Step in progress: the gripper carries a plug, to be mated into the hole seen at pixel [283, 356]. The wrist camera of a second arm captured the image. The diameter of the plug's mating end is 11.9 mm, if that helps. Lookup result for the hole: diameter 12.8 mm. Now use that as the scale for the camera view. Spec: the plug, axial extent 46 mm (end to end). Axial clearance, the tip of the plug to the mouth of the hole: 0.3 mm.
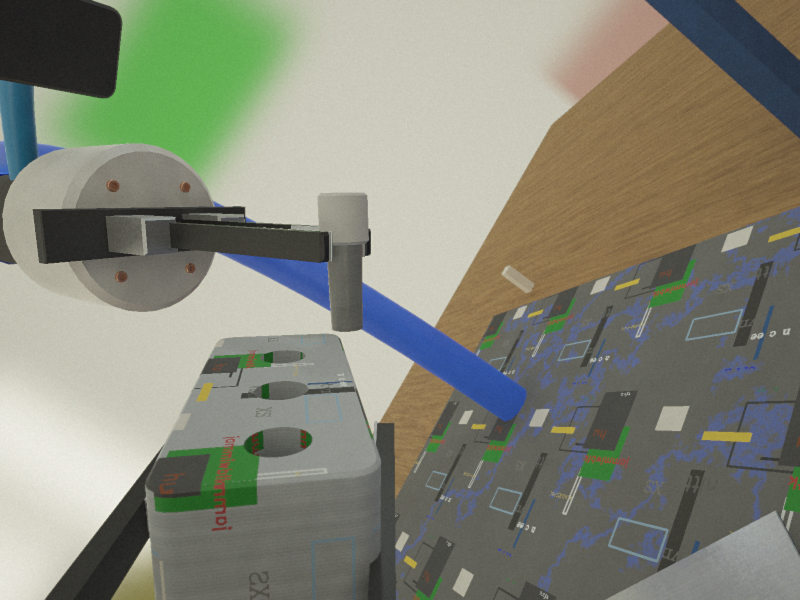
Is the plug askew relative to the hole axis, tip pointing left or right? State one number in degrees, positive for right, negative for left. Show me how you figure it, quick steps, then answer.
Tip at (347, 328)
30 mm back along its center line: (344, 241)
If it were straight, that would be at (346, 241)
The difference has a component of 2.2 px left
At about 2.97 px/mm, that's 2.2 / 2.97 = 0.7 mm
Its back end leans asin(0.7 / 30) = 1° that way, so its tip points right
Final answer: 1
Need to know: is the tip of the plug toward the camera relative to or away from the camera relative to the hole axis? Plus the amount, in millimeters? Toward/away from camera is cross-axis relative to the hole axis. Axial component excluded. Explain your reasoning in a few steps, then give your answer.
Tip at (347, 328), hole at (283, 356)
Gap along the axis ≈ 0.3 mm
Pushed straight in, it lands at (347, 329)
Its miss has a component of 25.2 px away from the camera
Scale that way ≈ 0.84 px/mm
Offset = 25.2 / 0.84 = 30.0 mm
Final answer: away, 30.0 mm
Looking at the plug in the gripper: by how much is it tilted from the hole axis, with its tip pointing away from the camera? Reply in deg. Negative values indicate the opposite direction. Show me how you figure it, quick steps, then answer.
If it were straight, the plug would be seen about 76° from end-on
It's seen about 77° from end-on
Its back end leans 77 - 76 = 1° away from the camera, so its tip points toward the camera
Final answer: -1
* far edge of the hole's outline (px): (284, 350)
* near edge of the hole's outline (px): (281, 363)
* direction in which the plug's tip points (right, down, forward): [0.02, 0.98, 0.18]
